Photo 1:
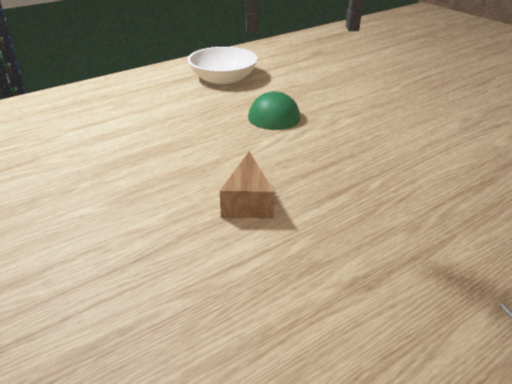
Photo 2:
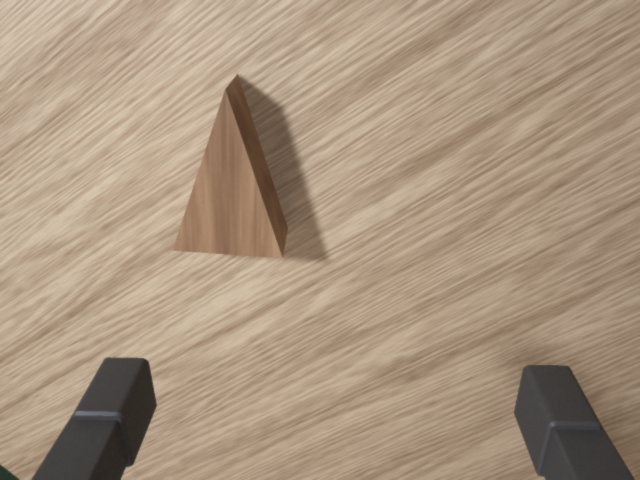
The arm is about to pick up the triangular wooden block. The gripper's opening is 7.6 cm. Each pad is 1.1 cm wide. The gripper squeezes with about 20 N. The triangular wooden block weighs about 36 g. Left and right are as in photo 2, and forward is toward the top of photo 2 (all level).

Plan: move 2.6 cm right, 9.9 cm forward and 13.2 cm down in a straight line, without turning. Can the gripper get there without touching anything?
Yes
